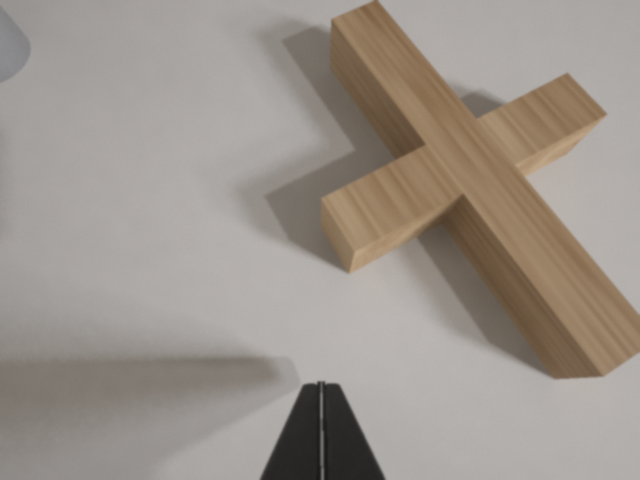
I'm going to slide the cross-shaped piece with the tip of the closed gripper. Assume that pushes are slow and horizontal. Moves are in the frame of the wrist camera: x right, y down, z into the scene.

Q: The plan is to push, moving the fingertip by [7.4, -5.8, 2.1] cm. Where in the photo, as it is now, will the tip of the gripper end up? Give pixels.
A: [564, 176]

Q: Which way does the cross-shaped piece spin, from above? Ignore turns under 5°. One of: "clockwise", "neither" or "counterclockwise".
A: counterclockwise
